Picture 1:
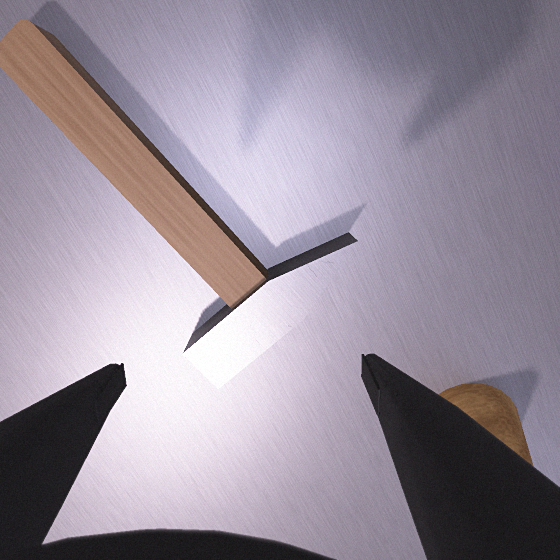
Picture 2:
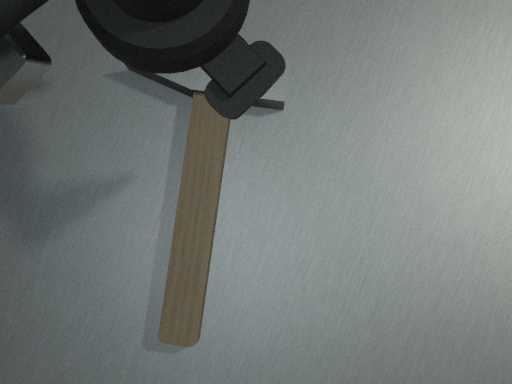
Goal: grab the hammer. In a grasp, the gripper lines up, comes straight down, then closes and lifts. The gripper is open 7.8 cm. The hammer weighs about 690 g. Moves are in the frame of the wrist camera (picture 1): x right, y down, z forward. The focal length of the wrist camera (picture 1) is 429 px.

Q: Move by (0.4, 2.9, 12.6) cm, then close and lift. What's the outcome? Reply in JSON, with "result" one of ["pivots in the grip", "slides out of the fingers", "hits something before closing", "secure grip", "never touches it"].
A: {"result": "slides out of the fingers"}
